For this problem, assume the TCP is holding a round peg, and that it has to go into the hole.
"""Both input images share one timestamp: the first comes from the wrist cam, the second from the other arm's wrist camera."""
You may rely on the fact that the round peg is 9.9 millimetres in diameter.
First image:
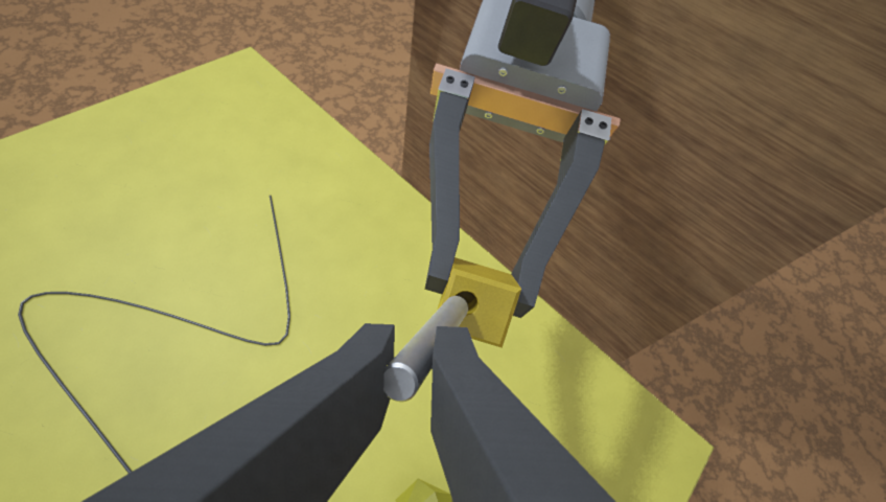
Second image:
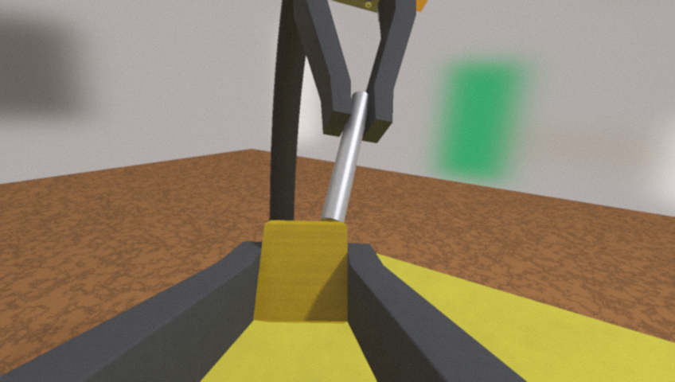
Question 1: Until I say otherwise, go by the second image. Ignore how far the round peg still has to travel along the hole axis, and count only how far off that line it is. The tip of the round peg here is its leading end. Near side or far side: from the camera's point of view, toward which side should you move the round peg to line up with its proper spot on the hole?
Near side

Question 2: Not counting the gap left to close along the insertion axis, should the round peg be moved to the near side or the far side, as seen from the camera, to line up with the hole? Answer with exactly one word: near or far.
near

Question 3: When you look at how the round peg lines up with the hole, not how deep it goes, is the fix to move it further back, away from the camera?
No

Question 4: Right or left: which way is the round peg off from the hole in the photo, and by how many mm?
Right, 3.5 mm

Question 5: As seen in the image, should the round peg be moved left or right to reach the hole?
Left

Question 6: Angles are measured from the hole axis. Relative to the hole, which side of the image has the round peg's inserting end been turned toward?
Left

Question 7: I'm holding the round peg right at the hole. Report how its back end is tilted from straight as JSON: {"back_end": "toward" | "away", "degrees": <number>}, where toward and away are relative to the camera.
{"back_end": "away", "degrees": 2.9}
